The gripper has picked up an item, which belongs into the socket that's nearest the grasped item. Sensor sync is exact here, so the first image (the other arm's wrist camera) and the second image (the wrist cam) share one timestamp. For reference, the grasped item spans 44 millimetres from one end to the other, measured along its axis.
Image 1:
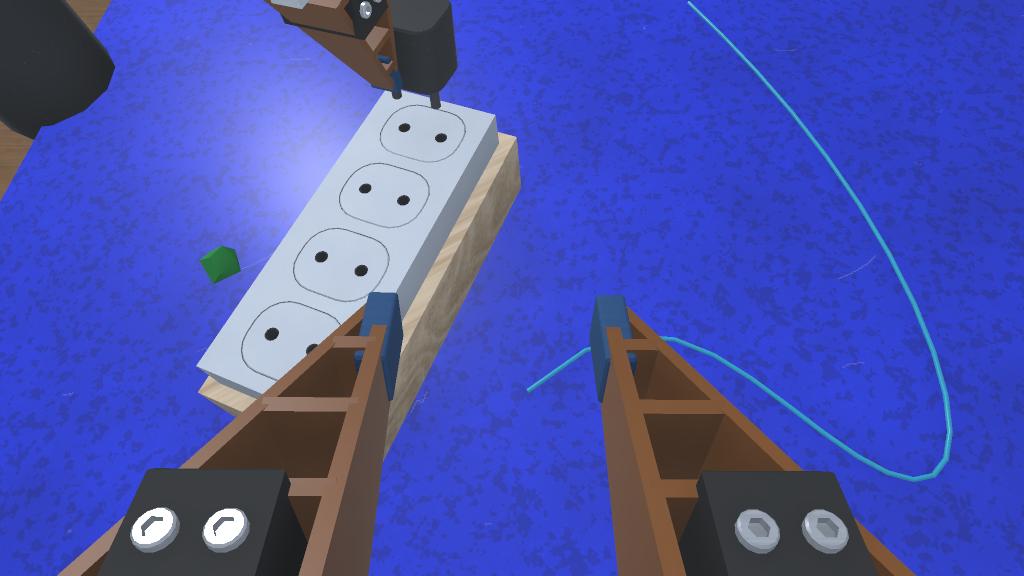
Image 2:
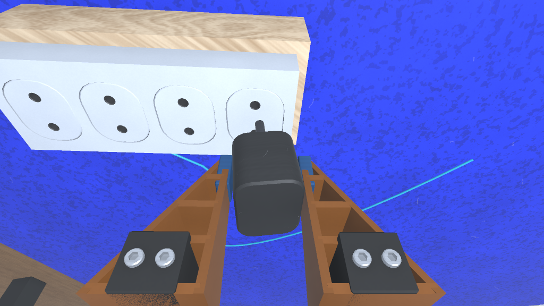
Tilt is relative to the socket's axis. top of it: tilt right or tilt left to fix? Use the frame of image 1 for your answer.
left

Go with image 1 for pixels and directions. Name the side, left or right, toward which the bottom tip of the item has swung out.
left

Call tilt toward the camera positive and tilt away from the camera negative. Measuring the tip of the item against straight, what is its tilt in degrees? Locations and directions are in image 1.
+5°

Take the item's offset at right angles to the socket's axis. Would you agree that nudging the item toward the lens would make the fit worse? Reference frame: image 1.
No

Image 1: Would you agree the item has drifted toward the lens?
No

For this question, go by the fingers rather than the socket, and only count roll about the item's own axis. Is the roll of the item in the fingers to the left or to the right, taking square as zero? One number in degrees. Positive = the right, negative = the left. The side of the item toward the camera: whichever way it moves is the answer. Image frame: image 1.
0

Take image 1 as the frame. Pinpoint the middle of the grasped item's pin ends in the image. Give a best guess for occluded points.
(416, 102)

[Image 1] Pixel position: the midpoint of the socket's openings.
(422, 132)

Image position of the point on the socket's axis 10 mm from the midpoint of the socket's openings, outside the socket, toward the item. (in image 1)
(418, 117)

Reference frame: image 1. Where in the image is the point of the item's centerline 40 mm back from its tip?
(401, 17)

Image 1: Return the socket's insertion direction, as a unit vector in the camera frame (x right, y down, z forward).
[0.07, 0.48, 0.87]

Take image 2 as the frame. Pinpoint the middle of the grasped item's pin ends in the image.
(259, 138)

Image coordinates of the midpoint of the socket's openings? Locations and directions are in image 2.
(255, 120)

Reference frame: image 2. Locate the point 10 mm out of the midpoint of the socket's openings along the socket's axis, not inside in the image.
(254, 131)

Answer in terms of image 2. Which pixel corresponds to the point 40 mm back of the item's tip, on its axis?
(268, 203)

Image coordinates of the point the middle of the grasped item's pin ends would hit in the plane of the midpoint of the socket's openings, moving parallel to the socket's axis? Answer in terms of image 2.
(260, 119)

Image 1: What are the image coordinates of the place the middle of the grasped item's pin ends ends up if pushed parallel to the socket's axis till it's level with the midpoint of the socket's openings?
(423, 127)
